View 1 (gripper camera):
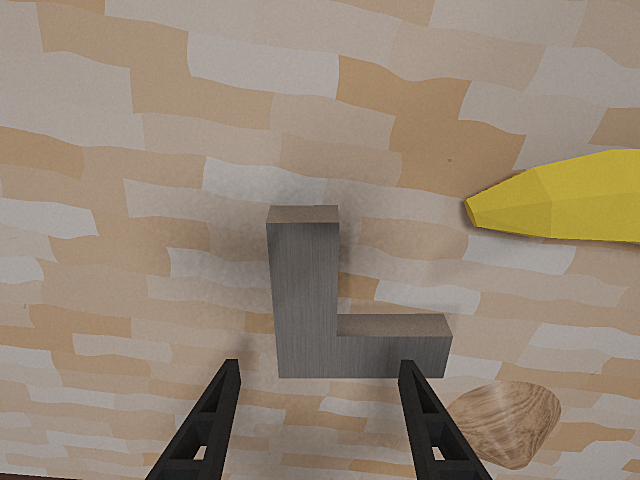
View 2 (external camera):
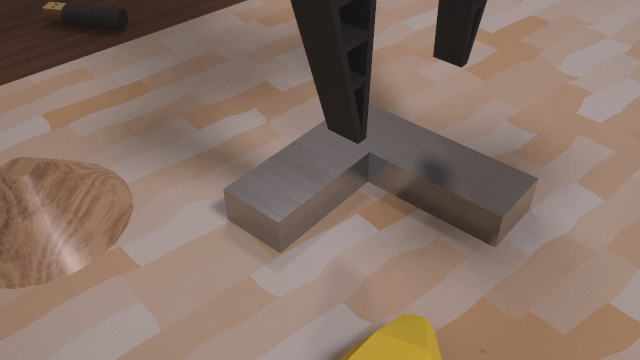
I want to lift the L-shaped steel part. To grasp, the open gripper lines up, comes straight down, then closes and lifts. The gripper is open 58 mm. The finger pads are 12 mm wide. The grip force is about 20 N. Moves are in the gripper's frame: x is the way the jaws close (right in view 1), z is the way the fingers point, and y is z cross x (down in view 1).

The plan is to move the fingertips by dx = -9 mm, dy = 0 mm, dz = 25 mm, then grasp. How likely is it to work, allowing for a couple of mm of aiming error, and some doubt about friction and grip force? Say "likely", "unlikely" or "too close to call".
too close to call
